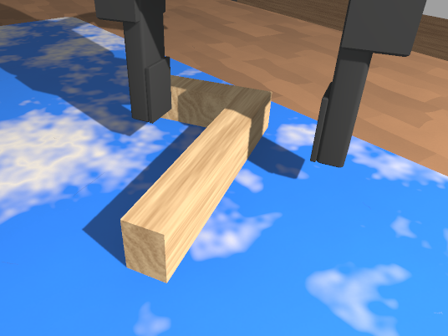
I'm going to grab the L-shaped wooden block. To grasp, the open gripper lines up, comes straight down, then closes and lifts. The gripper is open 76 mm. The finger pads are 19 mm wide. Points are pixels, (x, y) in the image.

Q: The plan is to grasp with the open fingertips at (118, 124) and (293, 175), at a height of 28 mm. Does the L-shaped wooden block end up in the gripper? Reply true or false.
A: false
